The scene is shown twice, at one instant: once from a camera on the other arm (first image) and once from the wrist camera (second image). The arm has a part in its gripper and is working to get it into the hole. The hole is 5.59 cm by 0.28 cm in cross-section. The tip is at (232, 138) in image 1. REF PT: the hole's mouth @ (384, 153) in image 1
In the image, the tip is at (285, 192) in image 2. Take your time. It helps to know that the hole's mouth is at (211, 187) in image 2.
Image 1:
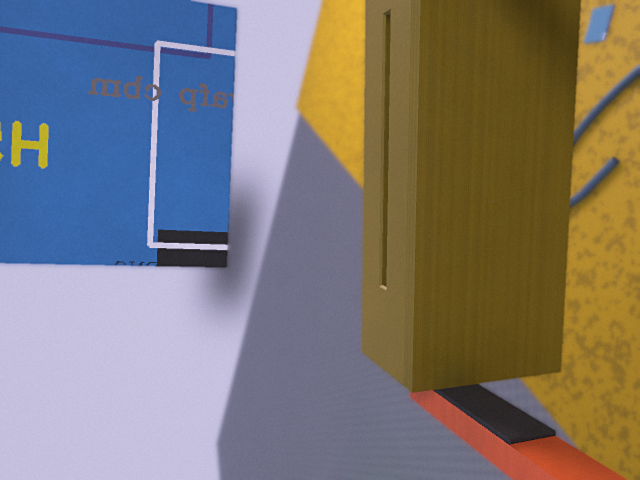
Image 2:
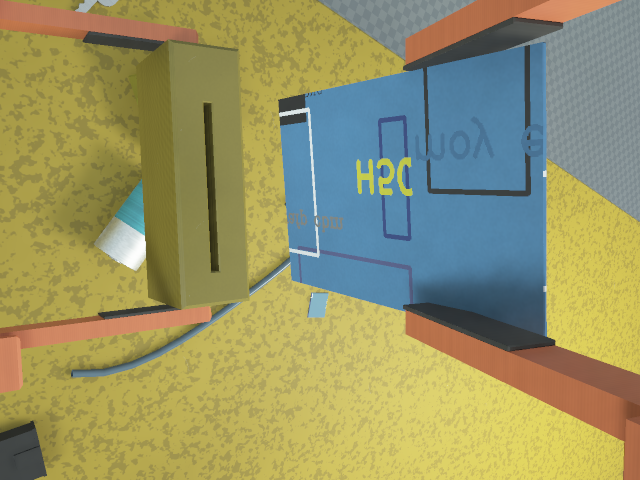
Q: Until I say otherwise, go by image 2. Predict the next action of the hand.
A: Swing the part's back end 4° up in the image, pivoting on its tip. Twist it 5° clockwise, as seen from its back end. Shift the part 4.1 mm up in the image and 10.7 mm toward the camera. Then guide it straight in.
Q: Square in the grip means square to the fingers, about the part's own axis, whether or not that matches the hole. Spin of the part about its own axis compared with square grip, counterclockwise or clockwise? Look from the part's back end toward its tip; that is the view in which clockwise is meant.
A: Counterclockwise
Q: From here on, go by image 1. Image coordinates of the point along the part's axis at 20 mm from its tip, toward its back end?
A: (130, 129)
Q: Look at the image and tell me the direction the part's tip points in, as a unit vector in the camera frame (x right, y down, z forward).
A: [0.95, 0.04, 0.30]
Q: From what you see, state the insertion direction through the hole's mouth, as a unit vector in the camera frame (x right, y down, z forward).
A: [0.95, -0.04, 0.32]
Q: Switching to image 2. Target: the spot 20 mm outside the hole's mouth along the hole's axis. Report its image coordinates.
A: (237, 183)
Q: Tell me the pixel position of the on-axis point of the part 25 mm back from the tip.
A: (336, 194)
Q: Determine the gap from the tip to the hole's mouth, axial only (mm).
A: 29.8 mm
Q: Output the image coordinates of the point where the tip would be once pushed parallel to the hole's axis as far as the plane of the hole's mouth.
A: (242, 196)
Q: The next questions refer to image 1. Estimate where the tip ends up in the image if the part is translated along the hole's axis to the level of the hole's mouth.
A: (364, 141)
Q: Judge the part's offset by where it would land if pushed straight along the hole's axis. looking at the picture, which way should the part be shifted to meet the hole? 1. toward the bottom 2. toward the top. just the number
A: 1
